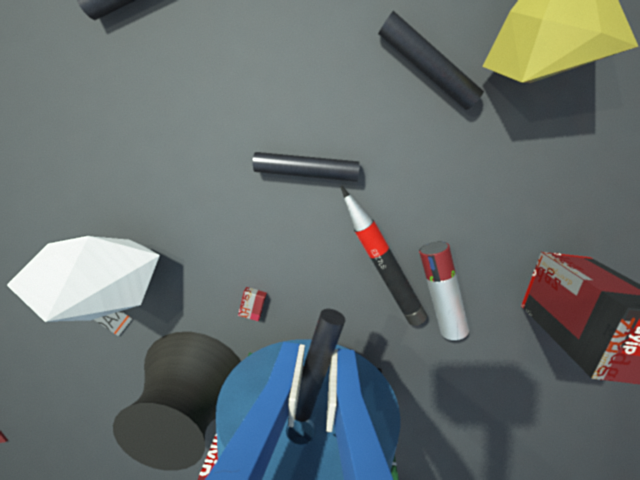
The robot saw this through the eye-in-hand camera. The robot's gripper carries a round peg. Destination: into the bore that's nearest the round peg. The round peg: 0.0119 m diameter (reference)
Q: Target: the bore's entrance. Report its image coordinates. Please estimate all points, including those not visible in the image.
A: (300, 430)
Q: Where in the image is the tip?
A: (300, 411)
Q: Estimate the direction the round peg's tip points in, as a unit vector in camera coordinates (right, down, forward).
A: [-0.26, 0.89, 0.36]
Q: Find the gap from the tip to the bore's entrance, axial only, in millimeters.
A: 3 mm
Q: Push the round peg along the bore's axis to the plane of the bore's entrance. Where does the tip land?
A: (299, 416)
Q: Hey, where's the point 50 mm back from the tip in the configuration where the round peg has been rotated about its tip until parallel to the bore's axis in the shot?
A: (307, 332)
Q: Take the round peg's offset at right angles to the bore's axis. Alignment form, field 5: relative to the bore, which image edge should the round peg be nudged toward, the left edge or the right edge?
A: Right edge
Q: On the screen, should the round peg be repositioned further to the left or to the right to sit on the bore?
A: It should be repositioned further to the right.
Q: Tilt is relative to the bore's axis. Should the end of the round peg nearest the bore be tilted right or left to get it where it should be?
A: right
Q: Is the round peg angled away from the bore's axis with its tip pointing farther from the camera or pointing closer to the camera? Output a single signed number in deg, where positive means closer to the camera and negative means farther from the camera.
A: -1
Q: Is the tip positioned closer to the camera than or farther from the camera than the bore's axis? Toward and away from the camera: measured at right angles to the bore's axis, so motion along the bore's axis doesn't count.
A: farther
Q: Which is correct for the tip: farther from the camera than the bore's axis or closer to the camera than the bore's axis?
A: farther
